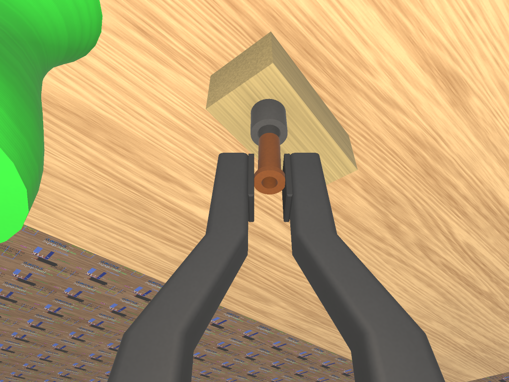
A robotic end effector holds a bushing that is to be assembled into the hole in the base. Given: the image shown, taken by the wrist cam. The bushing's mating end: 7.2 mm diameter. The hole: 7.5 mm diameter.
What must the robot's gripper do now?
Tilt the bushing's tail end 4 deg away from the camera, pivoting on its tip. Move the bushing 1.0 mm towards the camera. Then guide it straight in.
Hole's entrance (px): [269, 134]
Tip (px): [269, 141]
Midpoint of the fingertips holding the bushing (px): [268, 167]
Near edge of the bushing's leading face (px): [268, 132]
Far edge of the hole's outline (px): [269, 142]
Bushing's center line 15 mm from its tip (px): [269, 170]
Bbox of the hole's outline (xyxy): [258, 125, 280, 142]
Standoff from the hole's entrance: 2.7 mm
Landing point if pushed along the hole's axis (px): [269, 136]
